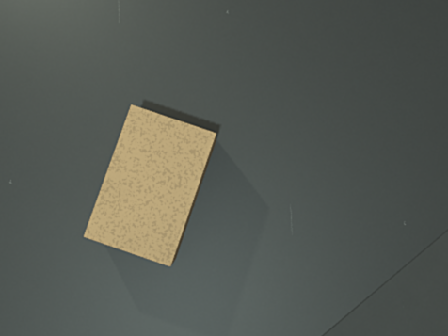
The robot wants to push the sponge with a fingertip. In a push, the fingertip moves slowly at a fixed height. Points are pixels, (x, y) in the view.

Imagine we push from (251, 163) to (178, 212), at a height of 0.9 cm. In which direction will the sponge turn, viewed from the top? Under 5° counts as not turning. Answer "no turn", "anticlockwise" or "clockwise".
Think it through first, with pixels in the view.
In the view, it goes mostly left.
The center of mass is at (154, 185).
The push's line passes below the center of mass.
Pushing left, below the center of mass, turns it clockwise.
Answer: clockwise
